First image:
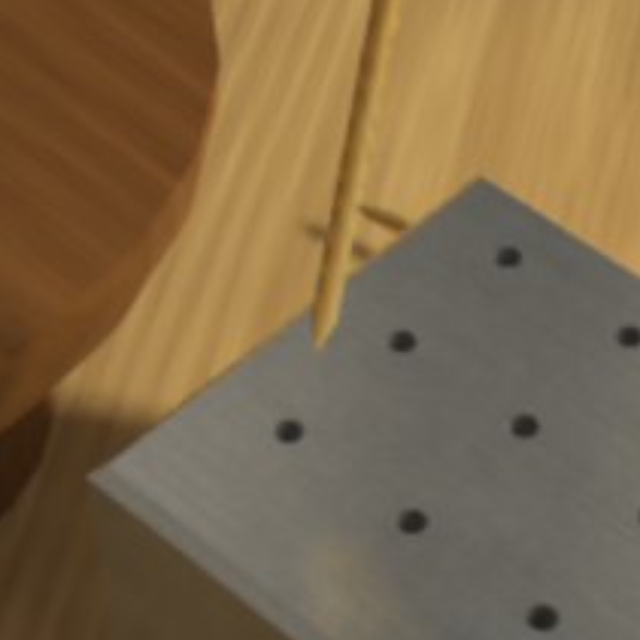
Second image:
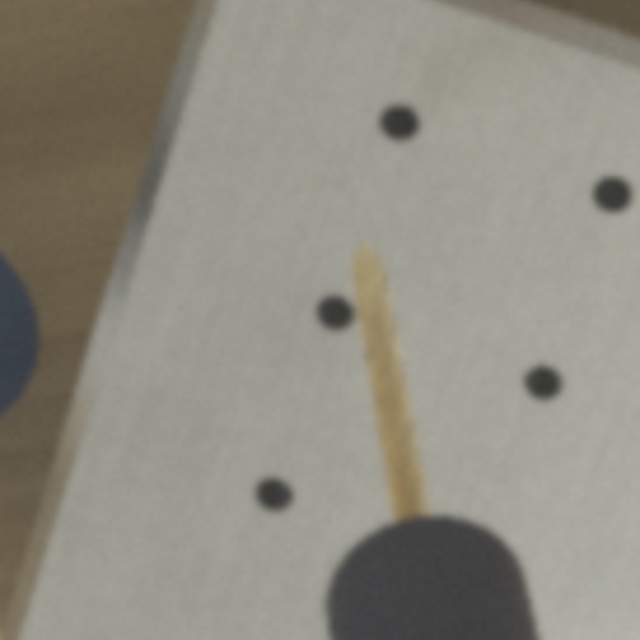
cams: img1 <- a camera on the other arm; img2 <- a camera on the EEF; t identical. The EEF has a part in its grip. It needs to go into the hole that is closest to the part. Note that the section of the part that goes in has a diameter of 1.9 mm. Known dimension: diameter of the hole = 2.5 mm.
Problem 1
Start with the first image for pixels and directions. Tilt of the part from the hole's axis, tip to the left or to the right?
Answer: Left

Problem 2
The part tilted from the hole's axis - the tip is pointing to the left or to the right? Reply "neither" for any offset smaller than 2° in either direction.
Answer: Left

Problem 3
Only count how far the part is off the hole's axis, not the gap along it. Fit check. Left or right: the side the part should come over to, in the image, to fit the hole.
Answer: Left

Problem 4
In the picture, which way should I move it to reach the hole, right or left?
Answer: left

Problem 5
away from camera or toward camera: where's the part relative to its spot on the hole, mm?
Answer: toward camera, 1.7 mm

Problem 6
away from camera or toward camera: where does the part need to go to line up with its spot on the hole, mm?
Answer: away from camera, 1.7 mm

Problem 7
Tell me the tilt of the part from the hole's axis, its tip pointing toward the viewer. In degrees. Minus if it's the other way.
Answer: 10
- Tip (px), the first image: (317, 349)
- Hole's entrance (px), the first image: (289, 431)
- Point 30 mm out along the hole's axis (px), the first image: (280, 146)
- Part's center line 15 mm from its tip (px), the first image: (350, 180)
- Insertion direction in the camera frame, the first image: [0.01, 0.57, 0.82]
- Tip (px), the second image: (363, 244)
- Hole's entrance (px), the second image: (399, 122)
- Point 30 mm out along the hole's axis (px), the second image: (315, 343)
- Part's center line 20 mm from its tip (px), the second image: (396, 429)
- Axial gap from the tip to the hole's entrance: 11.3 mm
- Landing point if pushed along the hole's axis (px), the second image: (392, 166)
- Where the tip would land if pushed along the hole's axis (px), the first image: (318, 447)
